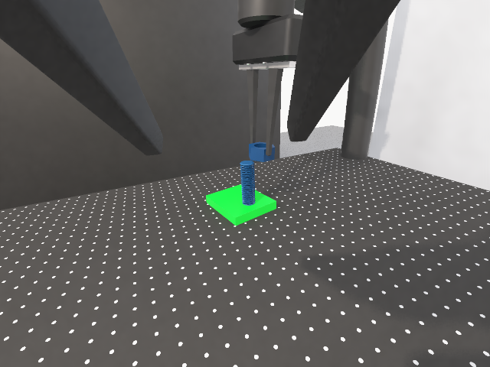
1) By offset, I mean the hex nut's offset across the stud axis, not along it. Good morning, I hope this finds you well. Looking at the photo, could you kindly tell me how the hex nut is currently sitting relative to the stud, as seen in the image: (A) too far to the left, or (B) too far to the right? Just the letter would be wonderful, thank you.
B

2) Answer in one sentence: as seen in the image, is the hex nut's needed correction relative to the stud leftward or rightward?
Its needed correction is leftward.
